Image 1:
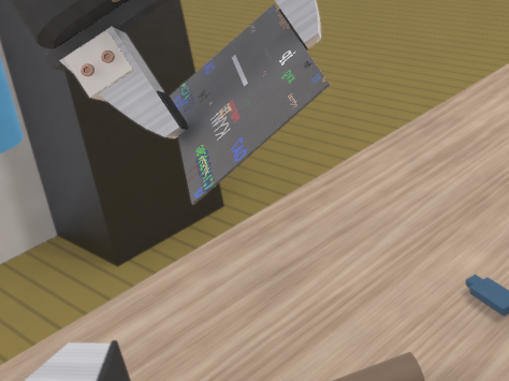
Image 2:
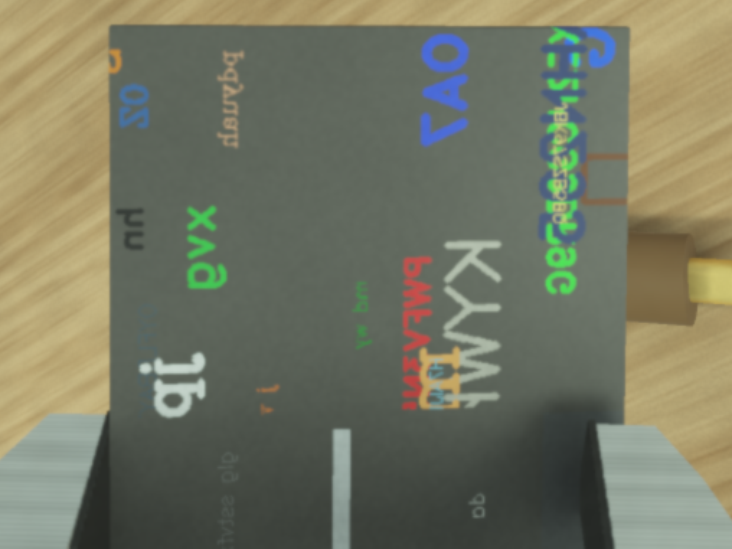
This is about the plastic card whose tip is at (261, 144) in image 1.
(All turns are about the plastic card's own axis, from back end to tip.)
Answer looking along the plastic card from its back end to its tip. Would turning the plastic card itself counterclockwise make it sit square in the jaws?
yes
